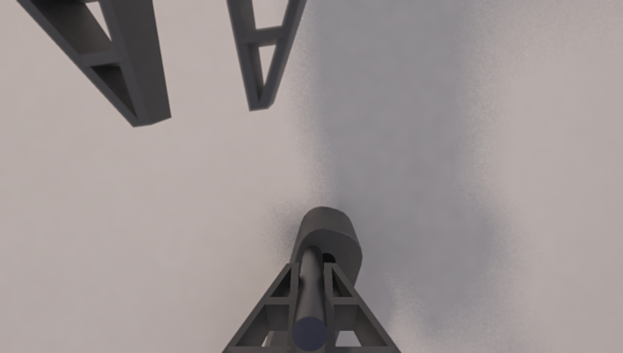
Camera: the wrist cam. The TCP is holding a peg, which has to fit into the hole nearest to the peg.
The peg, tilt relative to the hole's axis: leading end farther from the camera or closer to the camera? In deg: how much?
7 degrees farther

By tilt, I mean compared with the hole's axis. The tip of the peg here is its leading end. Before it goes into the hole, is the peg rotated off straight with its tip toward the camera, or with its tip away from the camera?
It's rotated with its tip away from the camera.

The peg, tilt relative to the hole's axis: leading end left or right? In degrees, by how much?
0 degrees

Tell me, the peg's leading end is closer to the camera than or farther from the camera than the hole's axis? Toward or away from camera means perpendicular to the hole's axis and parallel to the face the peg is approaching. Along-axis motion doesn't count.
closer
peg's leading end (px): [312, 254]
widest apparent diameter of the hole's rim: 20 px
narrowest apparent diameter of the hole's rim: 18 px
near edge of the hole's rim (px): [325, 252]
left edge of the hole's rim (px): [316, 262]
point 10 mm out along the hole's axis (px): [327, 271]
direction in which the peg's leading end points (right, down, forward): [0.01, -0.03, 1.00]
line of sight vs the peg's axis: 13 degrees
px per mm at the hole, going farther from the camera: 2.3
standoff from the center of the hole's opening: 2.3 mm
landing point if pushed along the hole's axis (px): [312, 252]
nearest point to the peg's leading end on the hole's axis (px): [326, 264]
